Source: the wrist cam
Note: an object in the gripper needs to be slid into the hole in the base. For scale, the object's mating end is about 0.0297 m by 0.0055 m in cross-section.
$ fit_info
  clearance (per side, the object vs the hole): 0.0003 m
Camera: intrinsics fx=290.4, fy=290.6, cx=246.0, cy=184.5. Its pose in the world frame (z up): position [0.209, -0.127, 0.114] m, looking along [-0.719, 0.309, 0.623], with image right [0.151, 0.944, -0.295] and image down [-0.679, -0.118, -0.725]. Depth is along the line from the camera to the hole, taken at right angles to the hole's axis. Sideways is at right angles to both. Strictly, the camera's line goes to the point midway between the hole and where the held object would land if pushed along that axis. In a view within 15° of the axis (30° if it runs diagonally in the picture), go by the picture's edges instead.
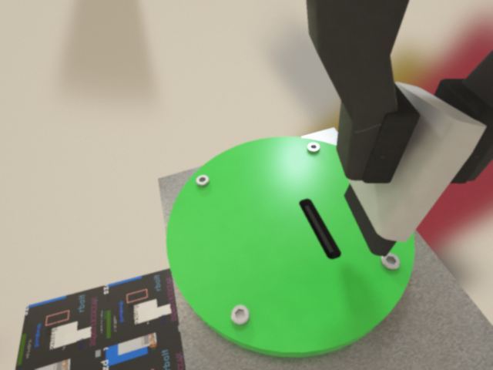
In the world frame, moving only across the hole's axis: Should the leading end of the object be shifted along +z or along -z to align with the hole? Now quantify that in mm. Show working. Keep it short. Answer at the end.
Move right ≈ -14.4 mm, along [0.19, 0.73, -0.66]
Move farther from the camera ≈ 7.3 mm, along [0.17, 0.63, 0.75]
z: -14.4 × -0.66 + 7.3 × 0.75 = 15.0 mm
=> +z, 15.0 mm

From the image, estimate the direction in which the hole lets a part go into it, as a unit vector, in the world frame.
[-0.97, 0.26, 0.00]

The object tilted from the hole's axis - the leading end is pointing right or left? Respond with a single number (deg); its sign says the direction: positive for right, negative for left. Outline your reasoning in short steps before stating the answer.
Leading end at (362, 222)
30 mm back along its center line: (410, 140)
If it were straight, that would be at (388, 158)
The difference has a component of 20.9 px right
At about 4.22 px/mm, that's 20.9 / 4.22 = 5.0 mm
Its rear end leans asin(5.0 / 30) = 10° that way, so its leading end points left
=> -10

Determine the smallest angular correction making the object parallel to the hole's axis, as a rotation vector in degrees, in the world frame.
[3, 10, -22]

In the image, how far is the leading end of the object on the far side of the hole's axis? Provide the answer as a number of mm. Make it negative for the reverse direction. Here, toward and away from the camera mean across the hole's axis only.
-7.3

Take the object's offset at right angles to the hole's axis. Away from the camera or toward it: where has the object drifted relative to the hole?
Toward it

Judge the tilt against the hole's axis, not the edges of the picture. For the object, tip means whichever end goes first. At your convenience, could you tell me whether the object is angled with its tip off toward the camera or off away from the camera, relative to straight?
Toward

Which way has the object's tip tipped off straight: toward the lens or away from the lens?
Toward the lens, by 23°.

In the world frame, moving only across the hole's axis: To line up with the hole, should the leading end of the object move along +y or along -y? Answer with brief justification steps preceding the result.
Move right ≈ -14.4 mm, along [0.19, 0.73, -0.66]
Move farther from the camera ≈ 7.3 mm, along [0.17, 0.63, 0.75]
y: -14.4 × 0.73 + 7.3 × 0.63 = -5.9 mm
=> -y

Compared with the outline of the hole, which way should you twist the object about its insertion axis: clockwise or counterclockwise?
Twist it counterclockwise.

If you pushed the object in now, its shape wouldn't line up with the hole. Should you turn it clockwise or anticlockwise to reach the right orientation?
Turn it anticlockwise.

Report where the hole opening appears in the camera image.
(318, 226)

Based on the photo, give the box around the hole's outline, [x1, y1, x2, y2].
[299, 199, 340, 258]

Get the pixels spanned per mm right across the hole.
2.5

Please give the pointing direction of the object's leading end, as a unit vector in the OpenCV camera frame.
[-0.22, 0.81, 0.55]

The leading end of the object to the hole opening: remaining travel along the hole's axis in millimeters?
23.0 mm

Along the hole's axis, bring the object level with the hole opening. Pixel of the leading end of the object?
(350, 253)
